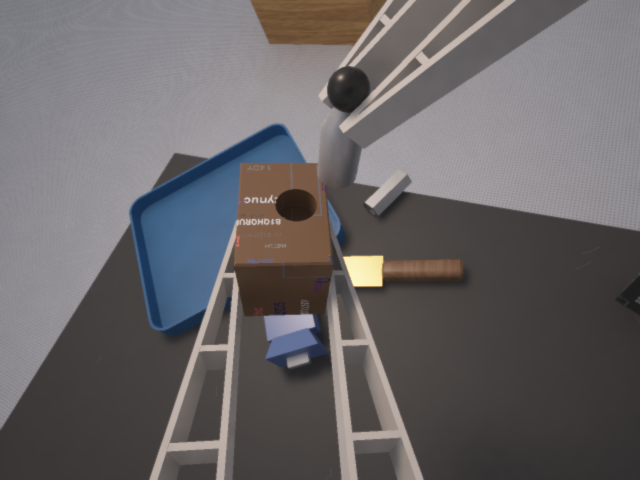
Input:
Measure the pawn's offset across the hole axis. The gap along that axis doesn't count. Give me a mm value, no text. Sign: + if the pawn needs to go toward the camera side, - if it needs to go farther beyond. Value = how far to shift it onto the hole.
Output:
6
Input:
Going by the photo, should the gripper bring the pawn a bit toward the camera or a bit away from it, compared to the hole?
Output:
A bit toward the camera, 6 mm.
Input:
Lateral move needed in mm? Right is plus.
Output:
-12 mm
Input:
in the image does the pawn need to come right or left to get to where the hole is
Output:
left
